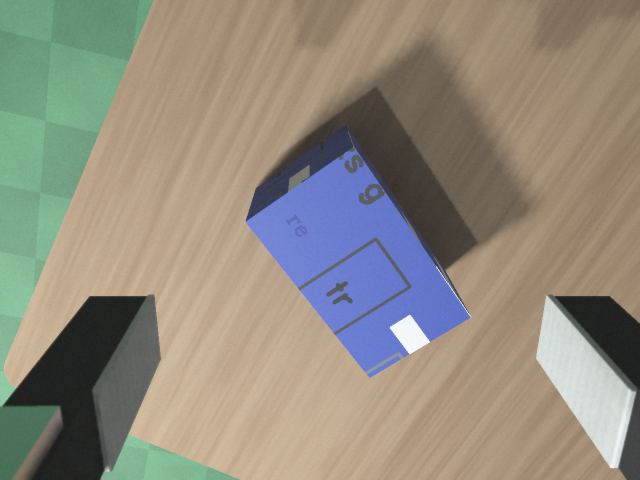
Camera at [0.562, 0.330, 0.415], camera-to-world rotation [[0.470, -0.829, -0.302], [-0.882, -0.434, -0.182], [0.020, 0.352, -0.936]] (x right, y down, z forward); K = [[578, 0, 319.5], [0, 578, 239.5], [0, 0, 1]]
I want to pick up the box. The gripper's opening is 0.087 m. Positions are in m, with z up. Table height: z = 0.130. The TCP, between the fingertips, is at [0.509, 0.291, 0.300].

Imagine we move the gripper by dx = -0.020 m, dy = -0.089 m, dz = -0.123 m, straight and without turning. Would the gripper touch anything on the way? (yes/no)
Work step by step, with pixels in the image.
Path of the gripper's tip: [350, 326] to [478, 306]
Height above the table: 0.170 m to 0.046 m
After 0.146 m, a finger hits the box at [376, 323].
Answer: yes

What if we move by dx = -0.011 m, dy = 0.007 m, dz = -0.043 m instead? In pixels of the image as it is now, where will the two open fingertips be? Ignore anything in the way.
[156, 275] and [446, 275]

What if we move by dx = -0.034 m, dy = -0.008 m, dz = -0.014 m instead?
[150, 415] and [472, 413]
